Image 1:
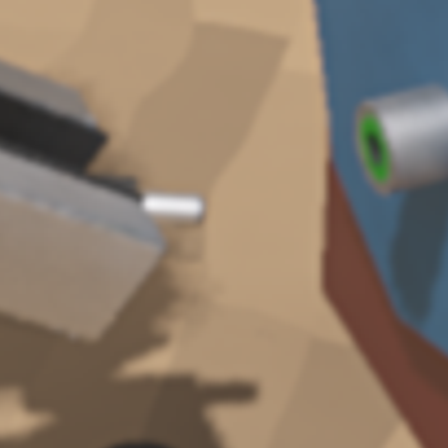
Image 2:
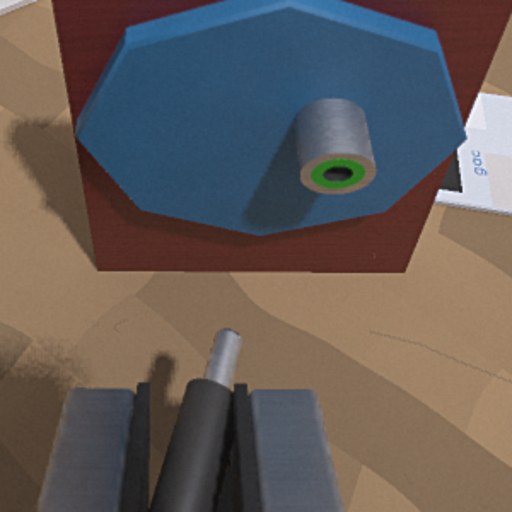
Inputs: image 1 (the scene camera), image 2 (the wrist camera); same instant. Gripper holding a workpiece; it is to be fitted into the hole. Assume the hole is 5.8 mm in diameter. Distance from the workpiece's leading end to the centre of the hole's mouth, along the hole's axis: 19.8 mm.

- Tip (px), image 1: (202, 211)
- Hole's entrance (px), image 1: (374, 148)
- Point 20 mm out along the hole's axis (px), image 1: (253, 179)
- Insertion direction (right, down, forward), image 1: [0.89, -0.20, 0.41]
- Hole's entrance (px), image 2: (337, 174)
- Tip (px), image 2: (230, 334)
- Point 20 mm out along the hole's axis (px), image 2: (355, 282)
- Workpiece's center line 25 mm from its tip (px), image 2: (188, 488)
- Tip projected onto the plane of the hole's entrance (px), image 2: (227, 231)
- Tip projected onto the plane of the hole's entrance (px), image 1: (316, 182)
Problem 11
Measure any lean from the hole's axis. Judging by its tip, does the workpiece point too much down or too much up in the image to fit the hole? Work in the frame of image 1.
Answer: down
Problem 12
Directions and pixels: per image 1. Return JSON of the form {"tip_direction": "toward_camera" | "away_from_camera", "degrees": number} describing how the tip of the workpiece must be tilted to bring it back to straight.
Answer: {"tip_direction": "away_from_camera", "degrees": 8}
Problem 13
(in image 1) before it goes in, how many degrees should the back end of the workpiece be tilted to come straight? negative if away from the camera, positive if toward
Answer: +8°
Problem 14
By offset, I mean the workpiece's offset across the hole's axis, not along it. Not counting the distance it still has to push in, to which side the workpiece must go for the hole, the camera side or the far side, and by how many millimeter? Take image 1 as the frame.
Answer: To the camera side, 30 mm.
